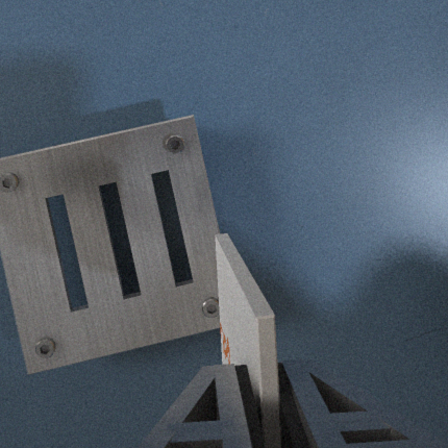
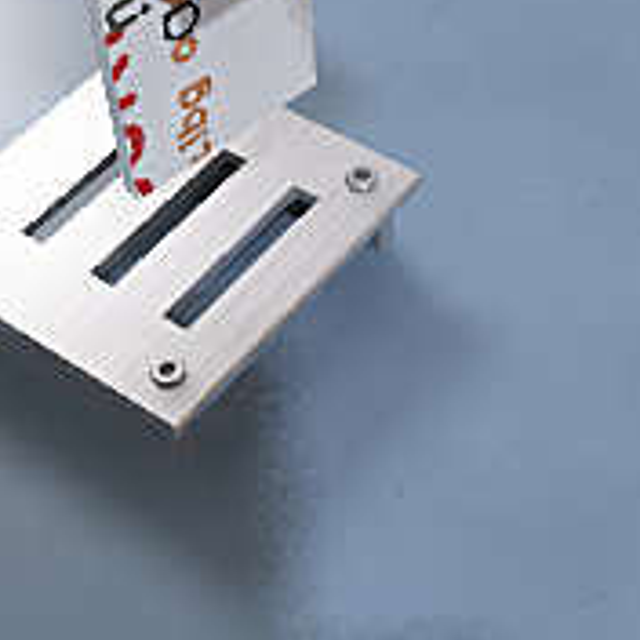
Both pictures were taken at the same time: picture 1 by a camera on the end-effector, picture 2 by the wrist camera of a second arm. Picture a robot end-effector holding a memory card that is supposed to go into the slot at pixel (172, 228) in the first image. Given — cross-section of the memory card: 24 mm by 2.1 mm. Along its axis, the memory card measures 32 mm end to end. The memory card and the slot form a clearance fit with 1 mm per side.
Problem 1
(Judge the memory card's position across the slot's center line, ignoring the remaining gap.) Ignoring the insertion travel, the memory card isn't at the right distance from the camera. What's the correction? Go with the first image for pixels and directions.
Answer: Bring it closer to the camera.

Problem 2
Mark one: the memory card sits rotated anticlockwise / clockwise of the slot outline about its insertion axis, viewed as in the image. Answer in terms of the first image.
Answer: clockwise

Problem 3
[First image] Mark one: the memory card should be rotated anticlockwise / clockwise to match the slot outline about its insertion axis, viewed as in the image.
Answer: anticlockwise

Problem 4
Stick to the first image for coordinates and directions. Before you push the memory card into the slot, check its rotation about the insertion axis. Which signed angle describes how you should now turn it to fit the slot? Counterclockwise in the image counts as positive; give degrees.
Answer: +9.4°

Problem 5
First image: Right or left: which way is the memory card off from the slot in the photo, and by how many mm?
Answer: Right, 7.8 mm

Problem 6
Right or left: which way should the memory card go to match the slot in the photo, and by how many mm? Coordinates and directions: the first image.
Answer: Left, 7.8 mm

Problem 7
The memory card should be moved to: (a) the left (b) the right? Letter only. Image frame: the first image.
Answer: a

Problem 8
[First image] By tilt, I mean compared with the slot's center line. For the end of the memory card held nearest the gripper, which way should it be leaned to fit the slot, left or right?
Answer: left
